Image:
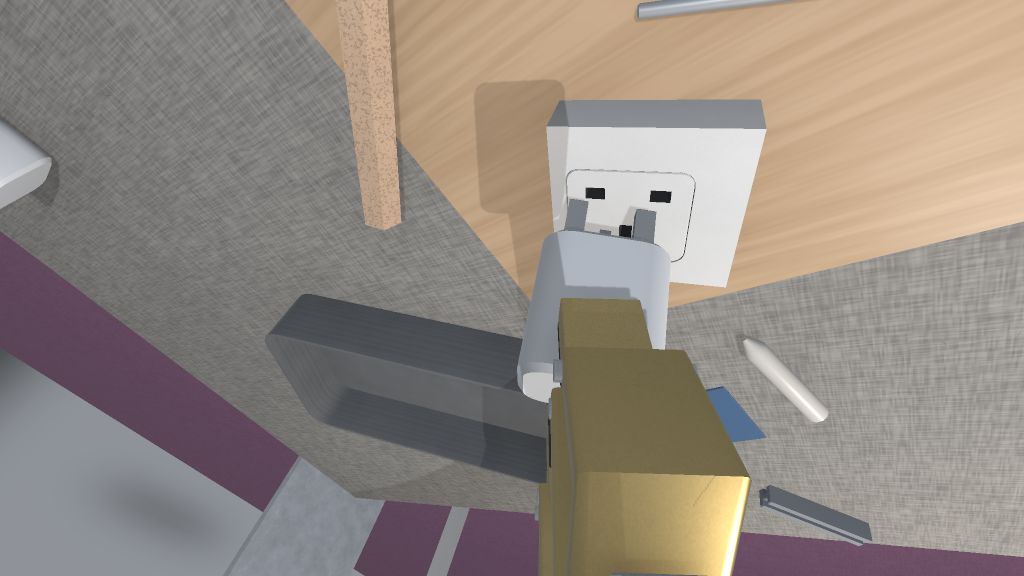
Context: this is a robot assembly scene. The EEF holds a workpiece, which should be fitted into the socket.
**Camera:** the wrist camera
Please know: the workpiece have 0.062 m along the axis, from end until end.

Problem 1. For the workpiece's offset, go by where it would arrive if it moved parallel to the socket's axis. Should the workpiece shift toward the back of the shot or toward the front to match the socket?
Toward the back

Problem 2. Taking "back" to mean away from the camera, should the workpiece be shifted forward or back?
back

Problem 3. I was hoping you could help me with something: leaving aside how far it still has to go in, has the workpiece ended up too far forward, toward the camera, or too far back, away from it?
forward

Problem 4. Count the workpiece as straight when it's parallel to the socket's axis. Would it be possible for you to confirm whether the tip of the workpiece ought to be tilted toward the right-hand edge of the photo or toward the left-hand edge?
It ought to be tilted toward the right-hand edge.

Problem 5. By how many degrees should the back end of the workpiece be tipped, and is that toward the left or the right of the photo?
4°, toward the left.

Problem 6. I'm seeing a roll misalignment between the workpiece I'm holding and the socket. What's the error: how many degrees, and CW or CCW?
10° CW

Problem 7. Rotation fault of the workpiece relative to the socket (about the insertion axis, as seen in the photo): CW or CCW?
CW

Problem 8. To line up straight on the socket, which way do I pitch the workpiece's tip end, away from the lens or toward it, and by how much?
Away from the lens, 18°

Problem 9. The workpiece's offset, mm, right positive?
-5.9 mm
